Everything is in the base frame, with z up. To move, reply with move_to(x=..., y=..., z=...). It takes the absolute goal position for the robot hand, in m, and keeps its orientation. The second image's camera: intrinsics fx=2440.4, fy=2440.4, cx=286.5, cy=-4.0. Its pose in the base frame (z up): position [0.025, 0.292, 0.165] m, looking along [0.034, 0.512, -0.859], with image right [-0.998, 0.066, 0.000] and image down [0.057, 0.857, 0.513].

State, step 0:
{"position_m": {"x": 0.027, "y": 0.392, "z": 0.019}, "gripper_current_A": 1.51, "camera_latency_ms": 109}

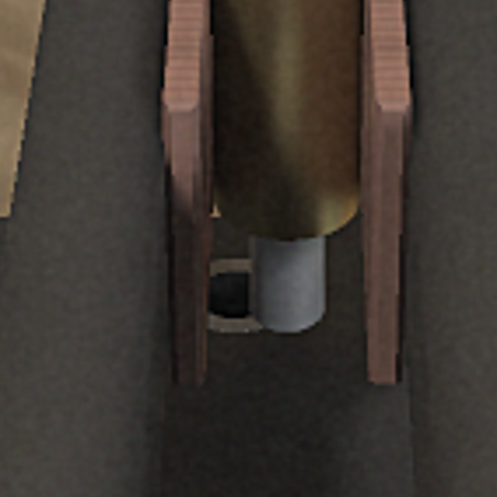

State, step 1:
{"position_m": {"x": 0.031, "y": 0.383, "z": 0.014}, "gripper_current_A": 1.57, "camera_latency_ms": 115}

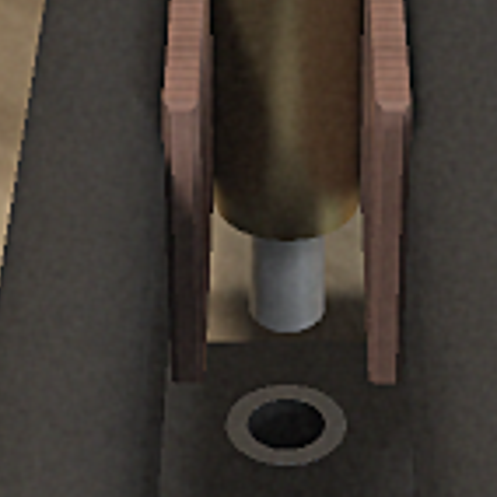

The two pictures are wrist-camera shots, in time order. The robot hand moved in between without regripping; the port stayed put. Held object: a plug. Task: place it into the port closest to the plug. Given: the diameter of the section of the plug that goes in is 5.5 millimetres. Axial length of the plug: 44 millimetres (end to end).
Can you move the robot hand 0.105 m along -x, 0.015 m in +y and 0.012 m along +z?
move_to(x=-0.074, y=0.398, z=0.026)

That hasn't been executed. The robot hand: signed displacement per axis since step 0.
{"x": 0.004, "y": -0.009, "z": -0.005}

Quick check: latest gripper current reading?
1.57 A
